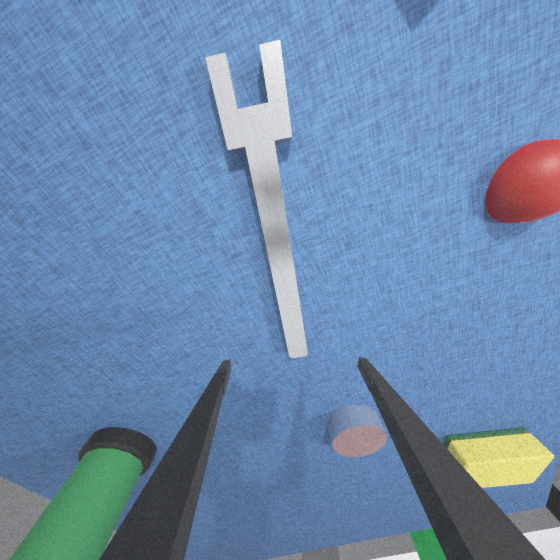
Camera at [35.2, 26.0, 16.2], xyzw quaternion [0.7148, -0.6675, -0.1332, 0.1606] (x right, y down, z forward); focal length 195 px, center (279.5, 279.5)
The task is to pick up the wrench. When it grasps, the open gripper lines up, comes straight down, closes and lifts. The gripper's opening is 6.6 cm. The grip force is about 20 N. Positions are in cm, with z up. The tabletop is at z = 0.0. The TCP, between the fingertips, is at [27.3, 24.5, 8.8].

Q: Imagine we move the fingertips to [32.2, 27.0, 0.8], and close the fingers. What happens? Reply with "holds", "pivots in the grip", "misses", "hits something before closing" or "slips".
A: holds

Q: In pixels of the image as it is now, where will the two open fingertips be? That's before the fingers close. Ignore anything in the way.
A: [217, 233] and [302, 233]
